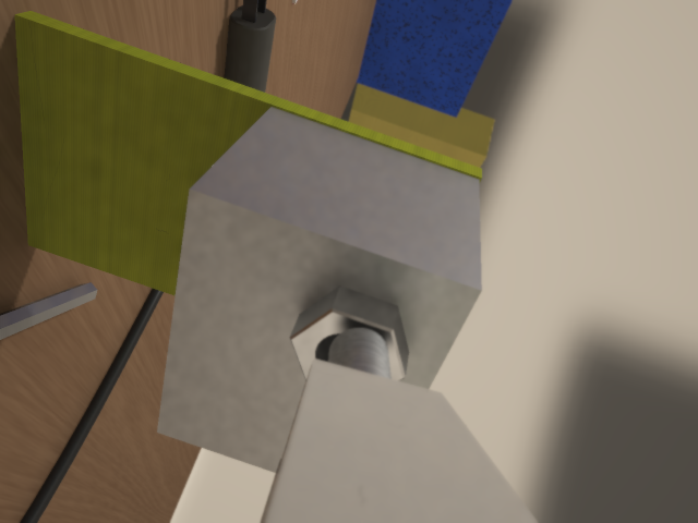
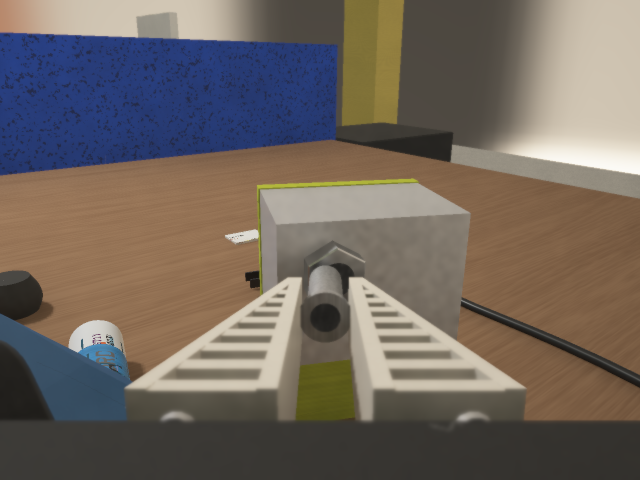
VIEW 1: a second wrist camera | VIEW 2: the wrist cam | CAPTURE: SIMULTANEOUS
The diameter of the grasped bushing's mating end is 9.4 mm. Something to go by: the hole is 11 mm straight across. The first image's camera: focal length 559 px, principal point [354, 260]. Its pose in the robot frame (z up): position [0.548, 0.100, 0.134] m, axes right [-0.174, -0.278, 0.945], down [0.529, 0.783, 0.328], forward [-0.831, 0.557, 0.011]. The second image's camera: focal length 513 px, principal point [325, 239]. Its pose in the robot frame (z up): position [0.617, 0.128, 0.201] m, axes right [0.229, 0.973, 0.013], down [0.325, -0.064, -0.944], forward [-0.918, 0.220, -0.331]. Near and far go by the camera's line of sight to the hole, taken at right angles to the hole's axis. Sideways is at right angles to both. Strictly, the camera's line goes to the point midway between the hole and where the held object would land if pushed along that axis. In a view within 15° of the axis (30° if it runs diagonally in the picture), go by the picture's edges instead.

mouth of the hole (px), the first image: [347, 359]
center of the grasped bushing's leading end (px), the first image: [358, 354]
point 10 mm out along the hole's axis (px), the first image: [334, 403]
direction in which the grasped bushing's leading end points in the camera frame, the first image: [0.00, -0.37, 0.93]
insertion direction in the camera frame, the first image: [0.17, -0.53, 0.83]
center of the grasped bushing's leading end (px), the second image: [325, 280]
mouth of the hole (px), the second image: [337, 279]
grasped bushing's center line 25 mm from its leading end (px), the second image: [325, 311]
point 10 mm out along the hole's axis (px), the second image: [346, 294]
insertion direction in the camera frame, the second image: [-0.23, -0.32, 0.92]
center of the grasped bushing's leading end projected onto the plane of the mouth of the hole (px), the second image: [323, 277]
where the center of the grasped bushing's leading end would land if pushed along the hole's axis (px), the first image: [361, 343]
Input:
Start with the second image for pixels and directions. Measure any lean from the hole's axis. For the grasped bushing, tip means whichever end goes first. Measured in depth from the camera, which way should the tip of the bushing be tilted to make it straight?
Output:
Toward the camera
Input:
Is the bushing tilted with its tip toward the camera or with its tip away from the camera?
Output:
It's tilted 12.2° with its tip away from the camera.
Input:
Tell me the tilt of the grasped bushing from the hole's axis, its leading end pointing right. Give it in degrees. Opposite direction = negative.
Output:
8.4
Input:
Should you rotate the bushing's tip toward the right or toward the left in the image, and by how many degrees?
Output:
Toward the left, 8.4°
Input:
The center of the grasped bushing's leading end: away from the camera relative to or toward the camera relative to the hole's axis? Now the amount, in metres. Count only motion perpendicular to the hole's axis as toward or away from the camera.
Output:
toward, 0.0032 m
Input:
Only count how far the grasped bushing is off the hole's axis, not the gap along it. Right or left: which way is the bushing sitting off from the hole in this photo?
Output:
left
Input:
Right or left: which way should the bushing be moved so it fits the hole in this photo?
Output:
right
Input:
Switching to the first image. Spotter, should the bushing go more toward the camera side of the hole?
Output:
No
